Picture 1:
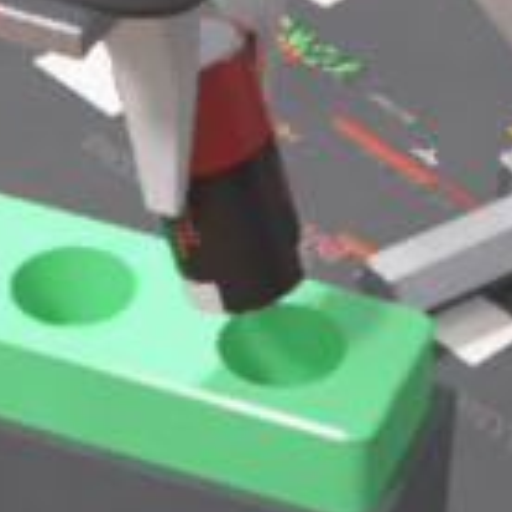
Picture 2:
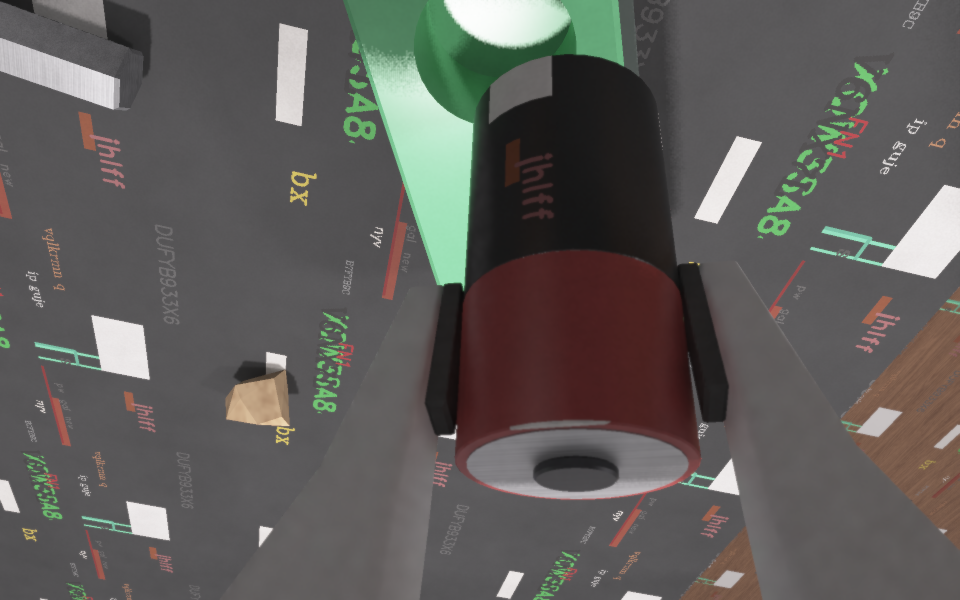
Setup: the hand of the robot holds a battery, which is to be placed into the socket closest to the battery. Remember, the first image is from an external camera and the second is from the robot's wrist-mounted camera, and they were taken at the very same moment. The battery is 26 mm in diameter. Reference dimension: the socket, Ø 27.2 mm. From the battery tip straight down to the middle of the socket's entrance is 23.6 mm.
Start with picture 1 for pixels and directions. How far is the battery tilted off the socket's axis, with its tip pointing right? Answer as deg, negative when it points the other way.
16
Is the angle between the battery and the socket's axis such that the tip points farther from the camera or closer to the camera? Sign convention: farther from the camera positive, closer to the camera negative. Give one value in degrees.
-9
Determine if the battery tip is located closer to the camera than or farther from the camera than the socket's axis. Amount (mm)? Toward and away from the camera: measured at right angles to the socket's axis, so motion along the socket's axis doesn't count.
8.9 mm closer
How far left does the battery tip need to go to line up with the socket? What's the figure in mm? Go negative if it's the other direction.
-6.8
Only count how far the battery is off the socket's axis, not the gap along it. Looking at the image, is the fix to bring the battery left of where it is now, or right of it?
The fix is to bring it right.
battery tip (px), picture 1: (248, 280)
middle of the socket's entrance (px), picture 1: (281, 344)
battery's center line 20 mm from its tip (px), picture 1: (220, 191)
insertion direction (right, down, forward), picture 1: [-0.02, 0.68, 0.73]
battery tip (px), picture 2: (564, 125)
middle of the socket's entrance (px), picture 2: (494, 52)
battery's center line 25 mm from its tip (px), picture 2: (569, 272)
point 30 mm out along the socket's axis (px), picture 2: (483, 141)
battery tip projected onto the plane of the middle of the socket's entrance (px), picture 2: (561, 58)
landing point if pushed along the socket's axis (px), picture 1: (247, 372)
